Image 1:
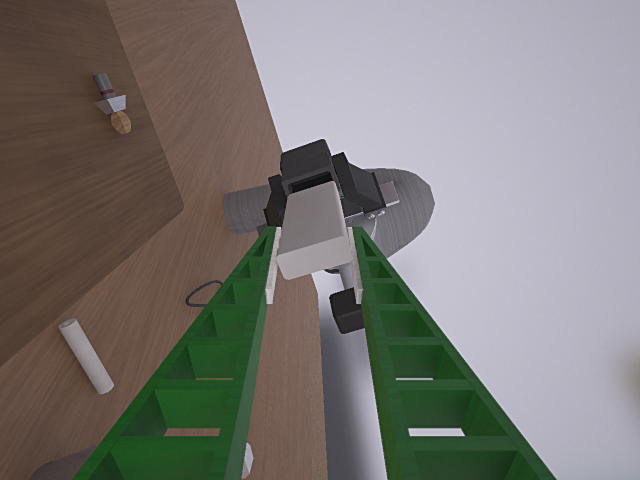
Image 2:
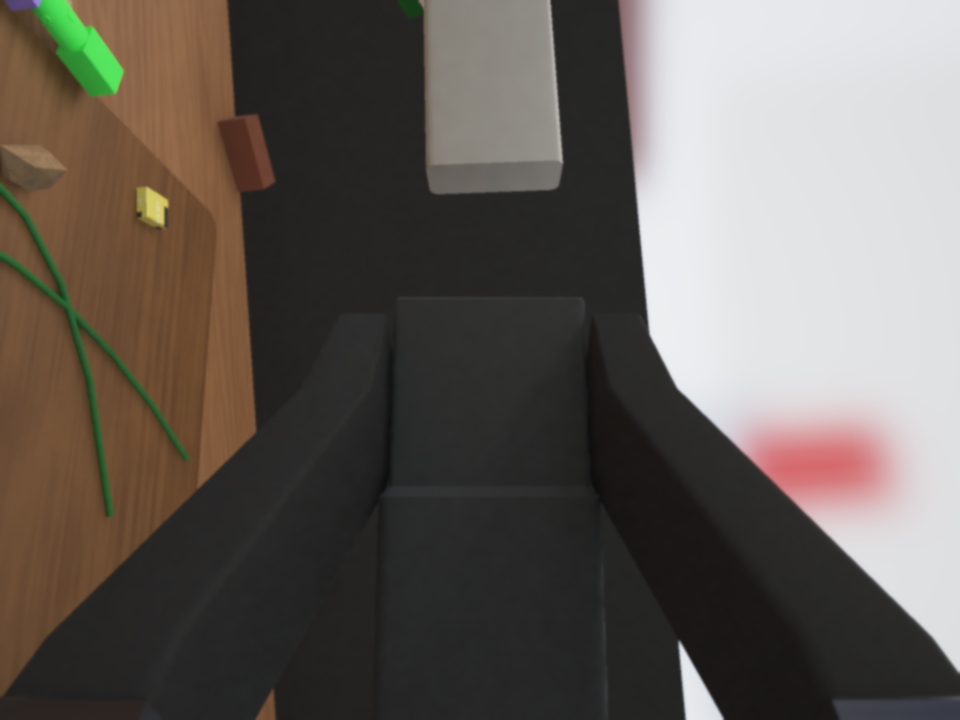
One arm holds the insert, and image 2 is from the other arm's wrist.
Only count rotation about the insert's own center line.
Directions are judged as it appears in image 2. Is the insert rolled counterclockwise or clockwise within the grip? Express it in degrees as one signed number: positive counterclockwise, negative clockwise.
-18
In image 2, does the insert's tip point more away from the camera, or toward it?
toward
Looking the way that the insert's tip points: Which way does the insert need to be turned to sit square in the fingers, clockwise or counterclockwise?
clockwise
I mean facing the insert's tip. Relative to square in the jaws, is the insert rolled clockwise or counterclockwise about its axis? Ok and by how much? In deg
clockwise, 18 degrees
